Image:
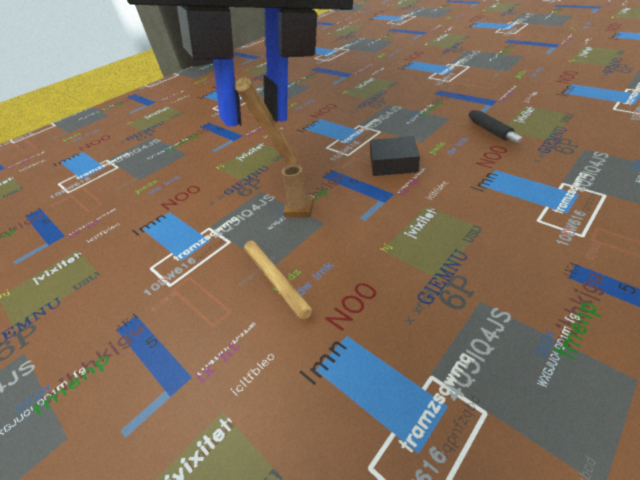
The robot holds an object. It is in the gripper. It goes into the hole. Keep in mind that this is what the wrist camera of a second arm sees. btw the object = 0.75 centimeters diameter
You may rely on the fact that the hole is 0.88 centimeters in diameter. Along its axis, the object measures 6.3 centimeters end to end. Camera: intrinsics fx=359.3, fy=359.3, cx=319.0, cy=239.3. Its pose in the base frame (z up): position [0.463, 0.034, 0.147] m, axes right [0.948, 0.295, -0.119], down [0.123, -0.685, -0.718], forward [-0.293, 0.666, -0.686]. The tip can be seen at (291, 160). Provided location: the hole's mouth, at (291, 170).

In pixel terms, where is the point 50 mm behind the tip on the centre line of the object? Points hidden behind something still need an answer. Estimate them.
(255, 103)

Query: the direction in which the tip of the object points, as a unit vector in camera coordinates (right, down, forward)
[0.26, 0.32, 0.91]

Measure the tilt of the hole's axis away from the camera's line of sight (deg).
58°

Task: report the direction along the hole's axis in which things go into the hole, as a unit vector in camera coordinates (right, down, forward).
[0.12, 0.72, 0.69]

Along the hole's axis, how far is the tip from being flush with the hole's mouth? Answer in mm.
8.2 mm

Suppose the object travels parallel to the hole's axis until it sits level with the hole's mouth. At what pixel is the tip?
(293, 172)

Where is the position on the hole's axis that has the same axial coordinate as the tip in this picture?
(289, 158)

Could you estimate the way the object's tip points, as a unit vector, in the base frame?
[0.02, 0.46, -0.89]

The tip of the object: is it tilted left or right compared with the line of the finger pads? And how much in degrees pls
Right, 31°

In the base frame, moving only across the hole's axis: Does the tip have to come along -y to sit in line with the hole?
No

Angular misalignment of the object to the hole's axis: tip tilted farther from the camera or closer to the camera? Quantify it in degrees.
Farther, 24°

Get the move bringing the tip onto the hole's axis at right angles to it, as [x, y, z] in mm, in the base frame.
[-2.0, 2.0, 0.0]

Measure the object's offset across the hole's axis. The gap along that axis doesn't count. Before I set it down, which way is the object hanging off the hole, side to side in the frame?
Right

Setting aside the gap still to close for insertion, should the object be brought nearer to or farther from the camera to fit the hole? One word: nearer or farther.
farther

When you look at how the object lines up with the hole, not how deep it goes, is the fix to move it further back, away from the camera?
Yes

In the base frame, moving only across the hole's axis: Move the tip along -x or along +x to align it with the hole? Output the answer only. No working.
-x

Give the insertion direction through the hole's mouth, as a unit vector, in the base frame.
[0.00, 0.00, -1.00]

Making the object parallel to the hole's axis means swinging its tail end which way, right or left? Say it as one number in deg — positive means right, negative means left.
13
